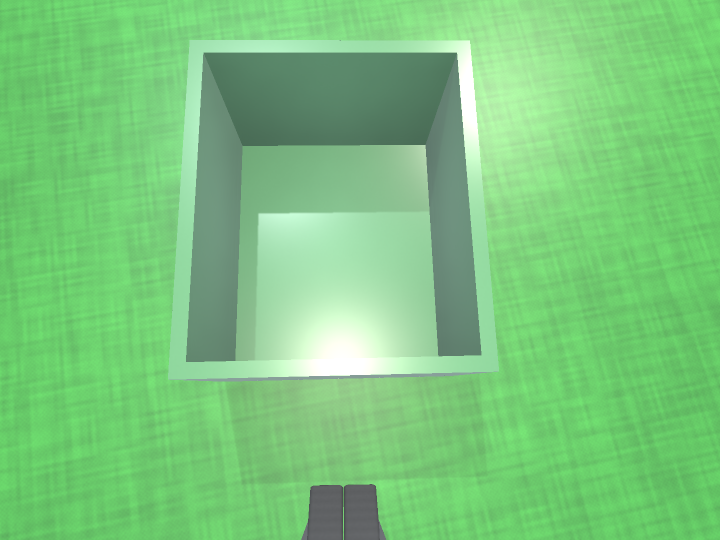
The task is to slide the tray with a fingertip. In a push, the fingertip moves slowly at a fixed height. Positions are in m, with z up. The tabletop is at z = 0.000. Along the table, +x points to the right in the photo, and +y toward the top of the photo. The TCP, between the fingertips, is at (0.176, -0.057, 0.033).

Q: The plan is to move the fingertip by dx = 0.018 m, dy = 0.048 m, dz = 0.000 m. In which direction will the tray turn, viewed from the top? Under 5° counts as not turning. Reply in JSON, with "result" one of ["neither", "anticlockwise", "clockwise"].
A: {"result": "anticlockwise"}

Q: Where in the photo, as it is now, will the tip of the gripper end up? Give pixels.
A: (403, 320)

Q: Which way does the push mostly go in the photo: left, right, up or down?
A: up

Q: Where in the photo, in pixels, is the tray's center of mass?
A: (335, 233)

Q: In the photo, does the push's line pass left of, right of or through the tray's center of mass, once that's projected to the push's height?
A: Right of it
